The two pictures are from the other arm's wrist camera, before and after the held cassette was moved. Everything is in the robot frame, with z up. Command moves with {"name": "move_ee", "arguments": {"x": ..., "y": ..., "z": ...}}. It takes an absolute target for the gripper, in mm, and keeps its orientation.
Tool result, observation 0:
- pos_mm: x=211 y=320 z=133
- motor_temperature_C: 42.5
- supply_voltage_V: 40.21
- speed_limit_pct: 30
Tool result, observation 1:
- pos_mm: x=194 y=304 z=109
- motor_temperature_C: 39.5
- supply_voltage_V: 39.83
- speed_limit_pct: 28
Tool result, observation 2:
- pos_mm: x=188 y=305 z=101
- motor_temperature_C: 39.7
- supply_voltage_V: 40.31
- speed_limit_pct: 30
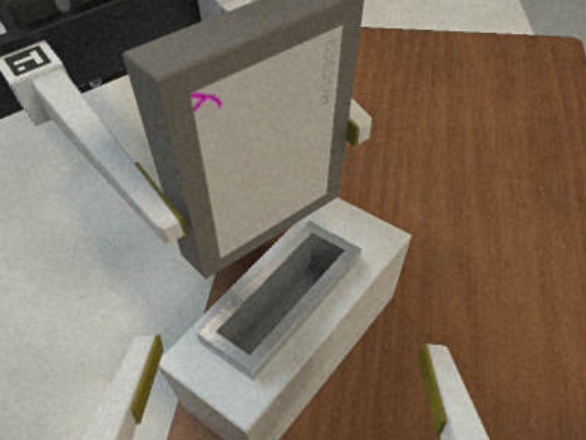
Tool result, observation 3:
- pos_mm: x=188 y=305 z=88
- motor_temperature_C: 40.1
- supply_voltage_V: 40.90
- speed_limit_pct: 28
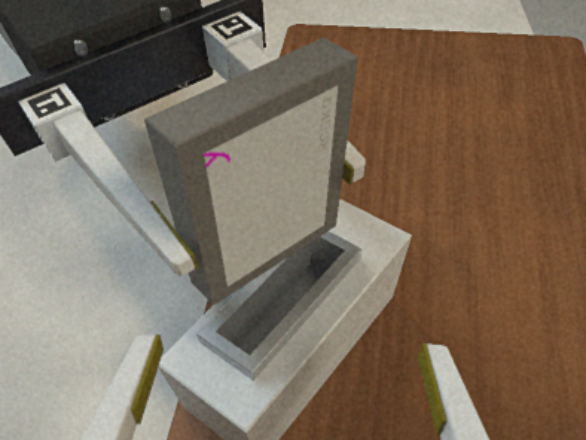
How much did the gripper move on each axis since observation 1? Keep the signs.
x=-6 y=1 z=-21
